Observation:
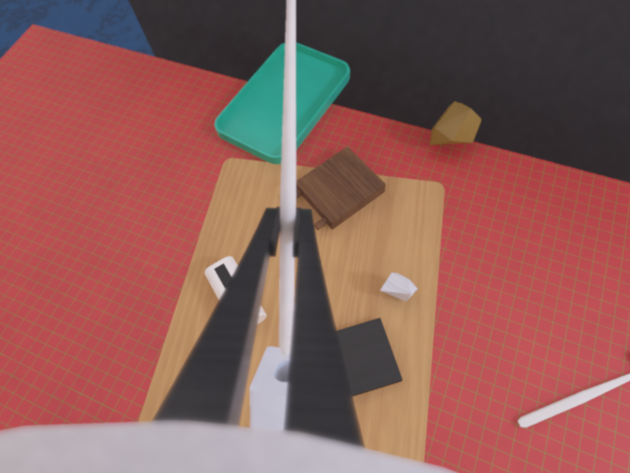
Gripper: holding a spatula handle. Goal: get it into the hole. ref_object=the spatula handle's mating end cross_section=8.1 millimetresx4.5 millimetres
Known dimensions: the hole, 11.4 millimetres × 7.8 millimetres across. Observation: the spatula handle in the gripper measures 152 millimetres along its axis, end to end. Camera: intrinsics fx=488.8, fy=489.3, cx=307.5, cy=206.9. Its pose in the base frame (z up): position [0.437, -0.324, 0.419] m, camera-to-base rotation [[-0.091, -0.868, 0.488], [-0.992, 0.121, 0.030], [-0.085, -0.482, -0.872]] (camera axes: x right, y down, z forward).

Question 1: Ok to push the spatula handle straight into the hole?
No. Twist the spatula handle 10° clockwise, as seen from its back end. Then push it straight in.
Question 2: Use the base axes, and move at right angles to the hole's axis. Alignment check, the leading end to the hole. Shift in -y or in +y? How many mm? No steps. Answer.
0 mm
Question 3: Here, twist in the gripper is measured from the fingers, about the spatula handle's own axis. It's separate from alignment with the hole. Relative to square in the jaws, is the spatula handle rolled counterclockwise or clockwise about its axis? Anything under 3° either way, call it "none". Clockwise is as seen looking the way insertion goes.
none
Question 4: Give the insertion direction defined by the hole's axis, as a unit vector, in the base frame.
[-0.63, 0.15, -0.76]
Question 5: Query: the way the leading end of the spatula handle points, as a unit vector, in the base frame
[-0.63, 0.15, -0.76]
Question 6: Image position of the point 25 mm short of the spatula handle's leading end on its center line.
(286, 286)
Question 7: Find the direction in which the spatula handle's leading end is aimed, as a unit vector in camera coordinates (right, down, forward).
[-0.03, 0.93, 0.37]
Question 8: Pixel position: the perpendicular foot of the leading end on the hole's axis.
(287, 348)
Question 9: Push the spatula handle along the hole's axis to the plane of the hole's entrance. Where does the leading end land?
(285, 372)
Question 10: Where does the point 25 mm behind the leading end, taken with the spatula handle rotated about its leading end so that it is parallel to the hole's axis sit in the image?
(286, 286)
